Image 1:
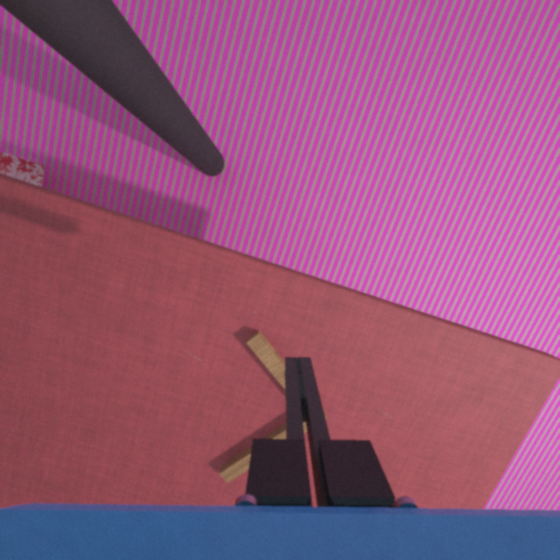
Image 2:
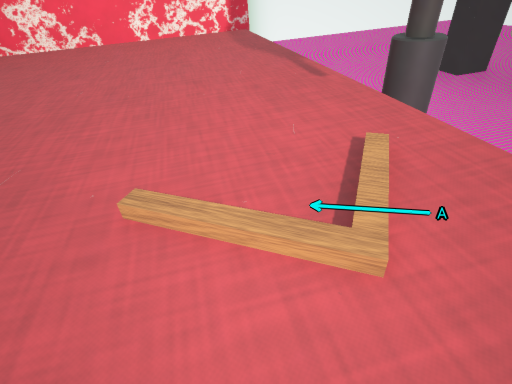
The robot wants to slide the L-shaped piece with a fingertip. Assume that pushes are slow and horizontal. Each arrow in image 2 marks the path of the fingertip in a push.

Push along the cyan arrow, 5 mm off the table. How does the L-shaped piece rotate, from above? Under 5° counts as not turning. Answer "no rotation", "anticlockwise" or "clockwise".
no rotation
